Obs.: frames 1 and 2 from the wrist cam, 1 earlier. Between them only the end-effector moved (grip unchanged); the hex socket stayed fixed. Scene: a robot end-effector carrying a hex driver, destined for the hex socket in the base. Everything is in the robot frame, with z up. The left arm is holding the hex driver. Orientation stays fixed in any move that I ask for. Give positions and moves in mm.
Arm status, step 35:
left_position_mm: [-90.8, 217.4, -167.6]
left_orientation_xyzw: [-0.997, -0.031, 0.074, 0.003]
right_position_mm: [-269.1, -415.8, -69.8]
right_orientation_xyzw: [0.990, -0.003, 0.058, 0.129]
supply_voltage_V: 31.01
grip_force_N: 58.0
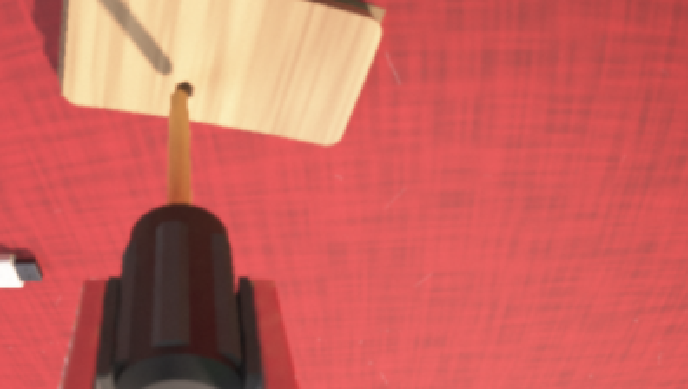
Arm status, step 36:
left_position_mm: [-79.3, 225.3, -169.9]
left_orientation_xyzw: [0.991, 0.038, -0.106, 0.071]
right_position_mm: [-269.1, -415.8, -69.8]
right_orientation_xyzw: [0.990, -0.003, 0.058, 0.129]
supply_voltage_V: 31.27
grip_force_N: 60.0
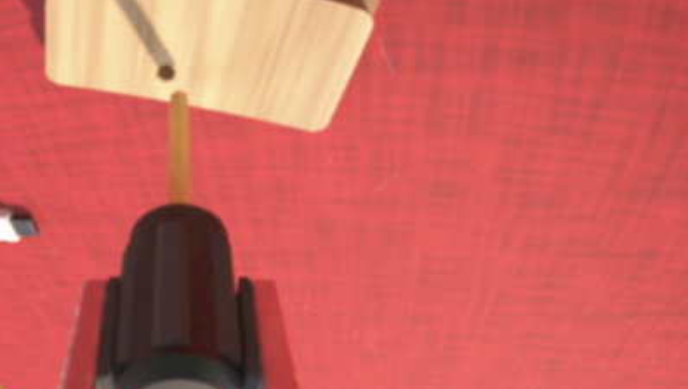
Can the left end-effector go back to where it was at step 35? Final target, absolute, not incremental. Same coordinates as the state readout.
[-90.8, 217.4, -167.6]

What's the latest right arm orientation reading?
[0.990, -0.003, 0.058, 0.129]
